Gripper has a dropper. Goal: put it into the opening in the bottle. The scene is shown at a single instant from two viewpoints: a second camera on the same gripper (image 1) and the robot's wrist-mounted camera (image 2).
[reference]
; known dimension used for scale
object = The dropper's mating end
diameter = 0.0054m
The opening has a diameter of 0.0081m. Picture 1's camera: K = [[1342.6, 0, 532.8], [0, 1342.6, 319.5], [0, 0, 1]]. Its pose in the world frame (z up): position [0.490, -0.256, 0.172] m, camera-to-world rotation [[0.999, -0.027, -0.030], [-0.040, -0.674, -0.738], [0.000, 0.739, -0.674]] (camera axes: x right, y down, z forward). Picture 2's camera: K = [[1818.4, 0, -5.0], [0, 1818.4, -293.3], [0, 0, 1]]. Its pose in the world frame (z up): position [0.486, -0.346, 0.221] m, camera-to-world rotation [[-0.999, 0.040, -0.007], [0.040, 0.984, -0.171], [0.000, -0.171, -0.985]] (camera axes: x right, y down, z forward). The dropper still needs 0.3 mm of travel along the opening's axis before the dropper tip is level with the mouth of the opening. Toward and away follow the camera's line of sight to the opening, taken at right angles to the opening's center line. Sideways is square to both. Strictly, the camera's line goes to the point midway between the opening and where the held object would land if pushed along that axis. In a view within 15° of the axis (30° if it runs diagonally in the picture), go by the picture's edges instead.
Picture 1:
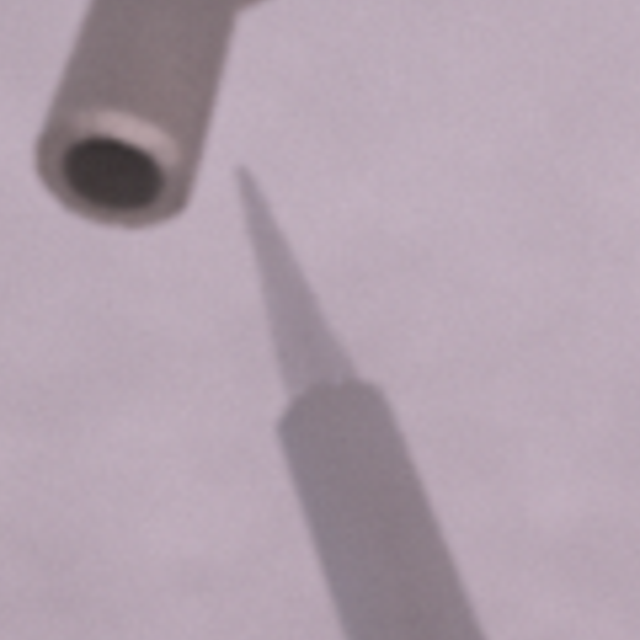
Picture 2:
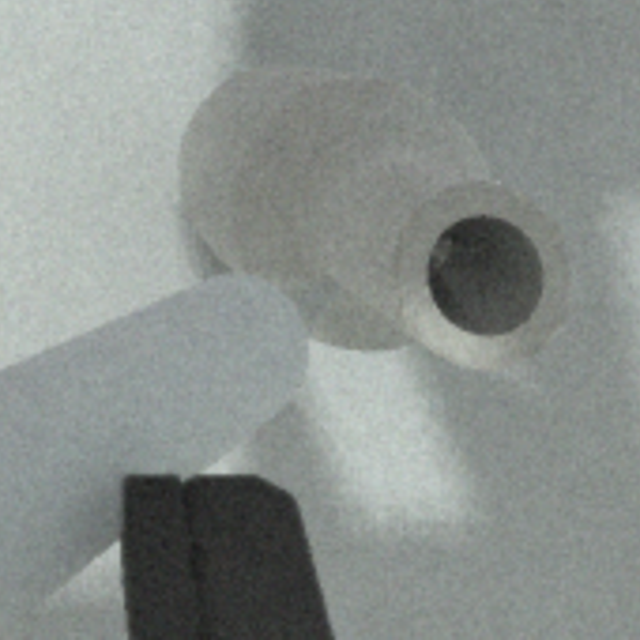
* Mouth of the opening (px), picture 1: (113, 175)
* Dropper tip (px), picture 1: (242, 170)
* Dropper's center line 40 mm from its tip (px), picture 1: (391, 576)
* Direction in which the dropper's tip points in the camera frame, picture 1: [-0.37, -0.70, 0.62]
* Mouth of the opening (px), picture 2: (485, 275)
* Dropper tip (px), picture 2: (333, 288)
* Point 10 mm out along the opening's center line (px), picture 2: (526, 297)
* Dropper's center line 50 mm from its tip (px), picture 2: (111, 423)
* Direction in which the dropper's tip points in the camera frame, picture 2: [0.37, 0.17, 0.91]
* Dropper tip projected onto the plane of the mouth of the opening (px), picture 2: (333, 288)
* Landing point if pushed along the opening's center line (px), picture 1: (242, 167)
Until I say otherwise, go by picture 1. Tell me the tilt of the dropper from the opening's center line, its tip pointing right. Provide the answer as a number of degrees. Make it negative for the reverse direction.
-20
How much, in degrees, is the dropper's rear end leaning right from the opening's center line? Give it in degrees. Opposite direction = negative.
20
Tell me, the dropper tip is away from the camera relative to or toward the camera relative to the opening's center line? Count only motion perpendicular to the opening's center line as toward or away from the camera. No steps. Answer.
Toward
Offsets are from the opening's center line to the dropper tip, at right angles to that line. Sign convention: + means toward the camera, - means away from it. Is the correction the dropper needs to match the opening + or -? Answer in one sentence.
The correction is -.
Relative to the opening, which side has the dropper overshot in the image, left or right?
Right
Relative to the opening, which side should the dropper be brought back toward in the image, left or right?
Left
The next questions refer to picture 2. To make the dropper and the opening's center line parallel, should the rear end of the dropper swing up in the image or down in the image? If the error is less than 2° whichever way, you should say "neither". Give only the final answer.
neither
